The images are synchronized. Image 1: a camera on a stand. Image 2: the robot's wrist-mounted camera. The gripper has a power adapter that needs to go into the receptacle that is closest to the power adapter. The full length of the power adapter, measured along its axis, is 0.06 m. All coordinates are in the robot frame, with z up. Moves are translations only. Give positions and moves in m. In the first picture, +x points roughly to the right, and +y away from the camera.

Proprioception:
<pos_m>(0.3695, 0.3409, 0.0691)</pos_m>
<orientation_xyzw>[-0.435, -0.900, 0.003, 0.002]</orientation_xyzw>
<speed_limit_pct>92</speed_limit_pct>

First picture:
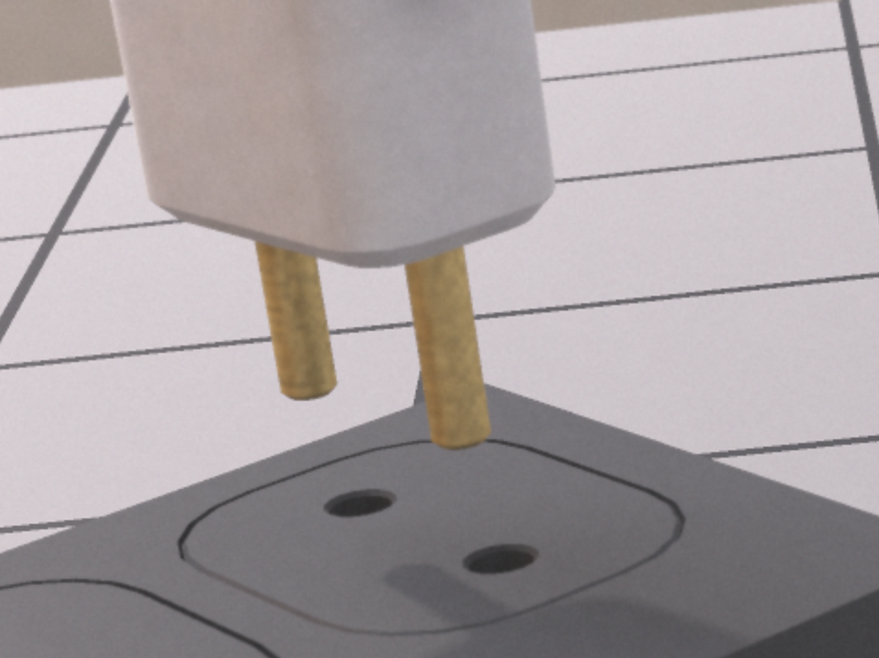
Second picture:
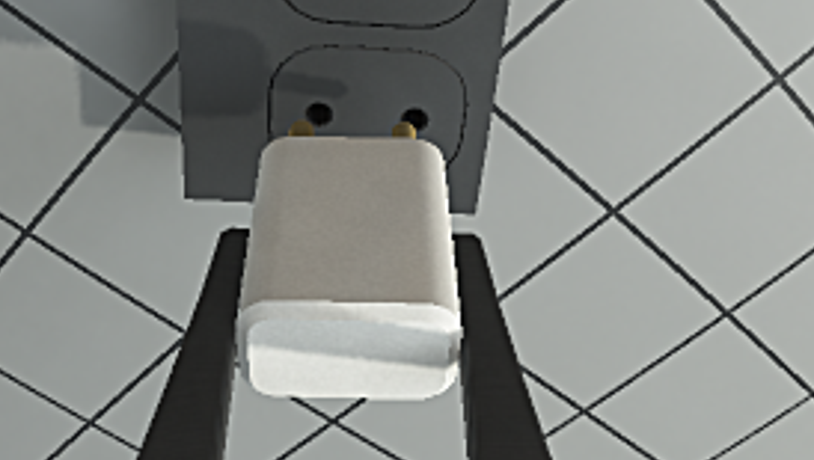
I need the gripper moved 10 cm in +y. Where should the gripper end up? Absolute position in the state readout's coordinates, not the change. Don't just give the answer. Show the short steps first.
Now at (0.3695, 0.3409, 0.0691)
Move by (0.0000, 0.1000, 0.0000)
x: 0.3695 + 0.0000 = 0.3695
y: 0.3409 + 0.1000 = 0.4409
z: 0.0691 + 0.0000 = 0.0691
Answer: (0.3695, 0.4409, 0.0691)
